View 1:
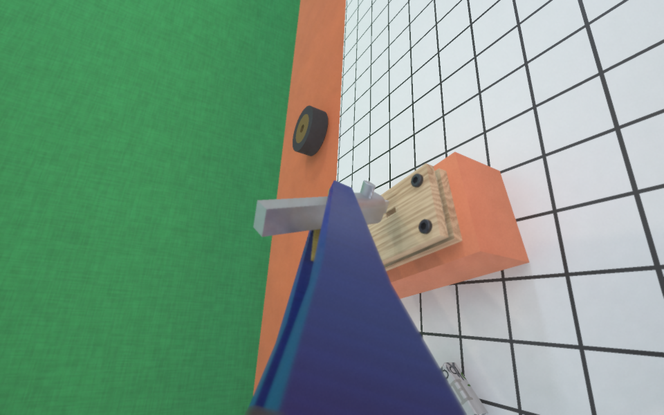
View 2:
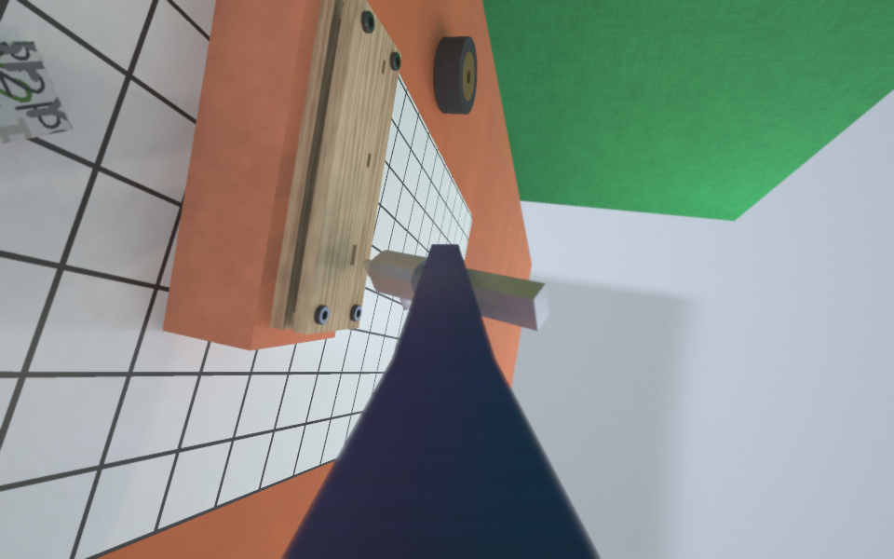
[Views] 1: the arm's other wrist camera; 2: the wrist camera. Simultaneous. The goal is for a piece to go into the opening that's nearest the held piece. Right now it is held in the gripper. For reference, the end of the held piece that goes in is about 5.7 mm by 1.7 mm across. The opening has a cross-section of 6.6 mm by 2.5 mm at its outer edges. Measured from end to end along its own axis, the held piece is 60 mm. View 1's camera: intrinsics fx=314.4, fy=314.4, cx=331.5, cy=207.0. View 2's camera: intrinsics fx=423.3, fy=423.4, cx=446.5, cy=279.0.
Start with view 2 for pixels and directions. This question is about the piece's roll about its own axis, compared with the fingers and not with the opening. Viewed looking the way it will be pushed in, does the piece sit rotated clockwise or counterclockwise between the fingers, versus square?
counterclockwise
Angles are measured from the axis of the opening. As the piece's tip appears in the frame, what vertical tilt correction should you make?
Tip tilted down
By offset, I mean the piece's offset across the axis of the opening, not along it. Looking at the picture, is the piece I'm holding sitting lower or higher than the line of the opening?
lower
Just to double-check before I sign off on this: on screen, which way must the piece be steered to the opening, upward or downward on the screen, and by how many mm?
Upward, 3.5 mm
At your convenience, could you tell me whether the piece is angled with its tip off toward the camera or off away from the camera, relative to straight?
Away
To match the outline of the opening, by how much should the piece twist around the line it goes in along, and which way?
Clockwise, 41°.
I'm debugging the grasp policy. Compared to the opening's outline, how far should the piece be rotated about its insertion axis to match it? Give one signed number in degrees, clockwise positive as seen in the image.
41°
